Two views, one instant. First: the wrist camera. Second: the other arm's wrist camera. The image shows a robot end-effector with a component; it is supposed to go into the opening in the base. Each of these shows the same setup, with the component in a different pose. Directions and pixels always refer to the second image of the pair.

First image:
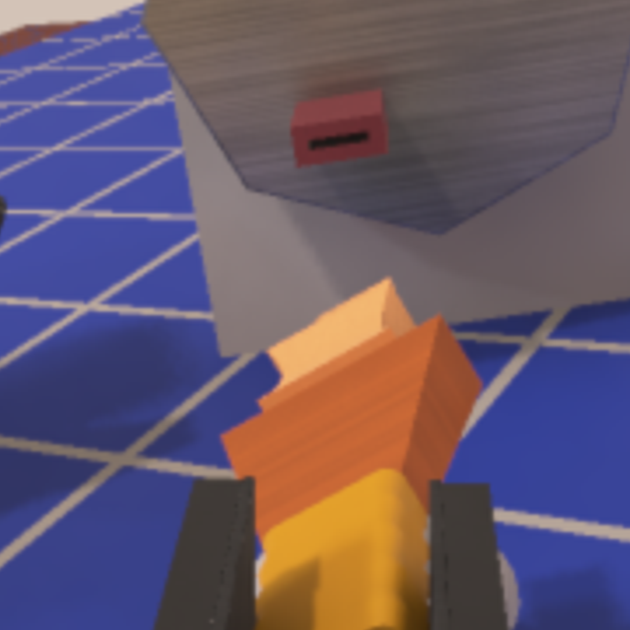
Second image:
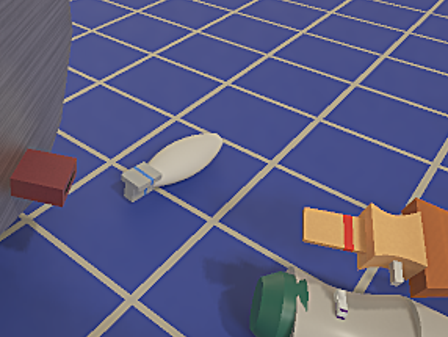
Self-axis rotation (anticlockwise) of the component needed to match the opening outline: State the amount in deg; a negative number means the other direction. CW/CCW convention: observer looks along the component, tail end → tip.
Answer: -21

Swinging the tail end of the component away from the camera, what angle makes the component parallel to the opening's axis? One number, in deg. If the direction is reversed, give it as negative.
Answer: 0

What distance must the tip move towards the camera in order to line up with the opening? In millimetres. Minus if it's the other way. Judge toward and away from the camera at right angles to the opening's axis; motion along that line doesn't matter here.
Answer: 4

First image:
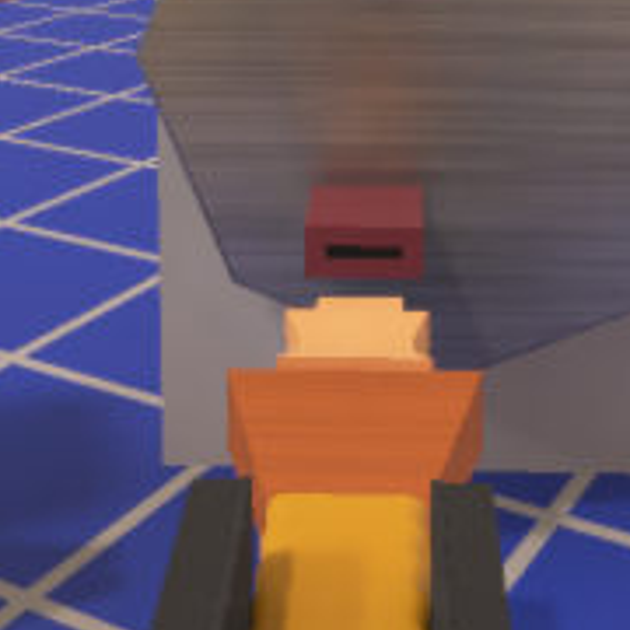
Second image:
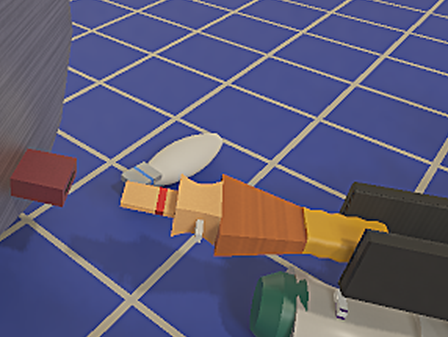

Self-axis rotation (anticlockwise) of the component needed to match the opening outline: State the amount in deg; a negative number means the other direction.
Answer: 0

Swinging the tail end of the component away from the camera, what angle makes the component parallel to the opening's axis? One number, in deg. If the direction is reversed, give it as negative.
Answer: 0

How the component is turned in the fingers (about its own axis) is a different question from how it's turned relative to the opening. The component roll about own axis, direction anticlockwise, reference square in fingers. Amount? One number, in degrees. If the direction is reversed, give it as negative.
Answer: 0

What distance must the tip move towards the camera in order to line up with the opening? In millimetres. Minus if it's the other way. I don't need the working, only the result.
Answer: 0
